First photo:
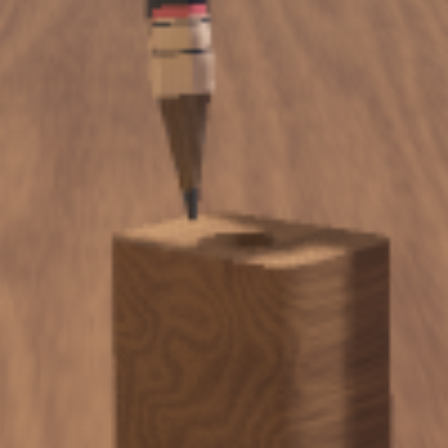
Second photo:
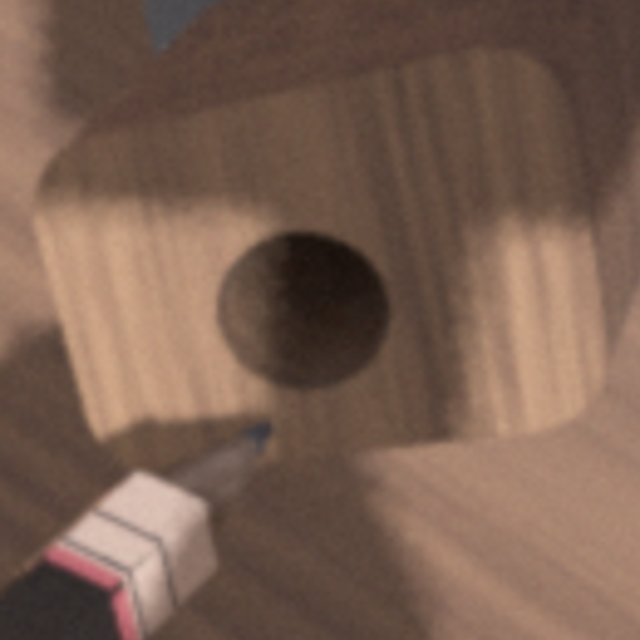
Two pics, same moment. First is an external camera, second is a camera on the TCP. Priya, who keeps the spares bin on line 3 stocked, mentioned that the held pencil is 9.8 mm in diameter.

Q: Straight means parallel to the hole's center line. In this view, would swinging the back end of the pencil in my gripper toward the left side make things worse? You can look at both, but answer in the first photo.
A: Yes
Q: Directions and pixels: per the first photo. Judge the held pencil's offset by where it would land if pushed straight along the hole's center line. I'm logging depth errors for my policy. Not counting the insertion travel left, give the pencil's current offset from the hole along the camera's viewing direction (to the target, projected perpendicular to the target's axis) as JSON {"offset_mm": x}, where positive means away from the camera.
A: {"offset_mm": -3.5}
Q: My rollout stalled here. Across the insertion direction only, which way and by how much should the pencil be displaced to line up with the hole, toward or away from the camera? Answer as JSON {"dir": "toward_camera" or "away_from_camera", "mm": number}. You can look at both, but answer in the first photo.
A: {"dir": "away_from_camera", "mm": 3.5}
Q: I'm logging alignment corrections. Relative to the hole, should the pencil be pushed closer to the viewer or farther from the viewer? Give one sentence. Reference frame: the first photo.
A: It should be pushed farther from the viewer.
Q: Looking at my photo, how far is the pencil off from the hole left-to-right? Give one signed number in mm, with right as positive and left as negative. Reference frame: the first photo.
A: -6.9 mm
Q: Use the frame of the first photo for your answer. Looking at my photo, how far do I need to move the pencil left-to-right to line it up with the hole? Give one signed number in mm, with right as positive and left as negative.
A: +6.9 mm
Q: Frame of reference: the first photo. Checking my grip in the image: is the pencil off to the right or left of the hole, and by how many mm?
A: Left, 6.9 mm
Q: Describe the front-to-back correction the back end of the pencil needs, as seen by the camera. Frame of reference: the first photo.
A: Leaning toward the camera
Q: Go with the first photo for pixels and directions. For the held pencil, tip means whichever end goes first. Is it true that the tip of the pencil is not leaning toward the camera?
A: No
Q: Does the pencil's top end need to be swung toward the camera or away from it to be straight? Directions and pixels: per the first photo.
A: The top end needs to be swung toward the camera.
